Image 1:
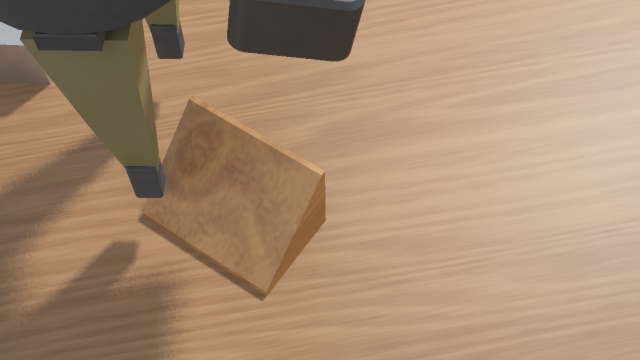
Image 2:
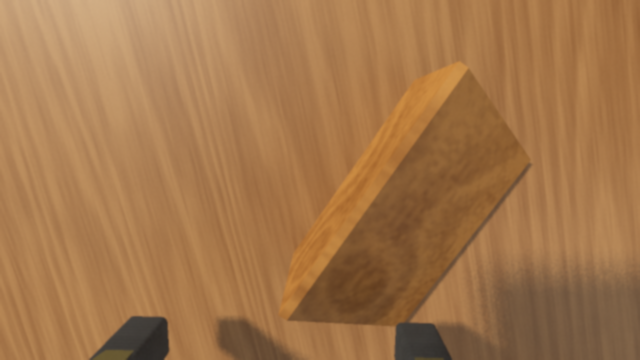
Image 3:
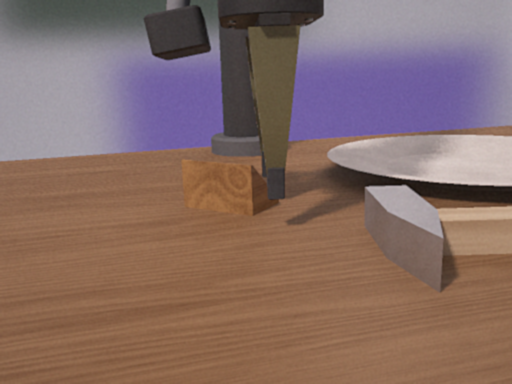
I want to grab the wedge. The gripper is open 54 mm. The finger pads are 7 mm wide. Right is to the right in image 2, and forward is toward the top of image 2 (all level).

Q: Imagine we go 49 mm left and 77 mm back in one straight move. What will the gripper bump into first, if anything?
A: The hammer
